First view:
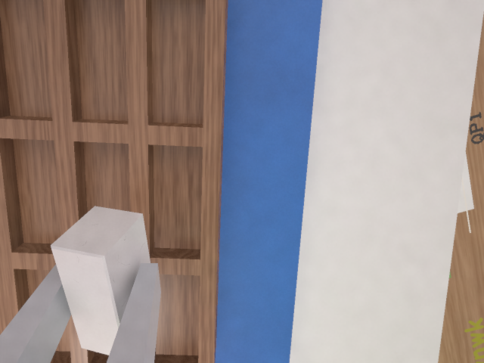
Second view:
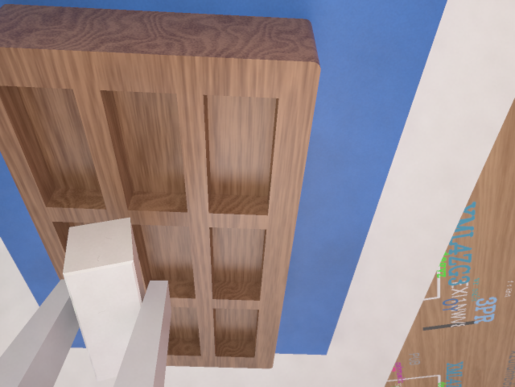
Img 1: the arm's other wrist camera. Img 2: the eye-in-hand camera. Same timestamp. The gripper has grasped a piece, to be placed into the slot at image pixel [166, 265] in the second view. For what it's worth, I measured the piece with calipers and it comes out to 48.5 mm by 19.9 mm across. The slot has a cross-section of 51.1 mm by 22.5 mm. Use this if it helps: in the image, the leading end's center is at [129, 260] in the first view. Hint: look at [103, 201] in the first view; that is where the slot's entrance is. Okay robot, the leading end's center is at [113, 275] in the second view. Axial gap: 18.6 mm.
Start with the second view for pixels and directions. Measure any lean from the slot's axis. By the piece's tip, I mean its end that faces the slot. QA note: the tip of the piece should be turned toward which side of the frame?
Right
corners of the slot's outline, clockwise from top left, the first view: [73, 141], [128, 143], [131, 257], [80, 255]

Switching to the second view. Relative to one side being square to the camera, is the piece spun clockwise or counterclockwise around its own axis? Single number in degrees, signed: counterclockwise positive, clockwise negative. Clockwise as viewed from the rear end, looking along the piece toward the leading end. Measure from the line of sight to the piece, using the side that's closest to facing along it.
+9.5

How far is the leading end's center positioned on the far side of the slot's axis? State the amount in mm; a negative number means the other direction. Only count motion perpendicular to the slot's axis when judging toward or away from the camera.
-13

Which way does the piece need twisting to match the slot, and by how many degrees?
Clockwise, 1.6°

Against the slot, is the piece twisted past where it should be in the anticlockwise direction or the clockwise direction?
anticlockwise

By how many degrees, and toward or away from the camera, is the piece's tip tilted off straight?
18.3 degrees, away from the camera.

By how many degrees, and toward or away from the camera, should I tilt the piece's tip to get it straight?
18.3 degrees, toward the camera.
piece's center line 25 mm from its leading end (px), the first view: [91, 306]

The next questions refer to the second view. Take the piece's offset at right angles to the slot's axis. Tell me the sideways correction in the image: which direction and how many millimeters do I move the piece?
Right, 19 mm

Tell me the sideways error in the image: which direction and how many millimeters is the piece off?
Left, 19 mm
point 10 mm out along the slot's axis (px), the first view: [96, 209]
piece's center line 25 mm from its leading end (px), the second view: [113, 325]
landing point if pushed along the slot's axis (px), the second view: [124, 237]
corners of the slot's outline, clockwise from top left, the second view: [131, 224], [188, 226], [195, 298], [147, 297]
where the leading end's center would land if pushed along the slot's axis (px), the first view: [140, 241]
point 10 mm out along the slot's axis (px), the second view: [162, 284]

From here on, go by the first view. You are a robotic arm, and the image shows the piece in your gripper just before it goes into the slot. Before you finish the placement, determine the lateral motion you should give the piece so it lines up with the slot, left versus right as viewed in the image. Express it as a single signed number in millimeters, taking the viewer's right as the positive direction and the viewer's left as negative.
-14 mm
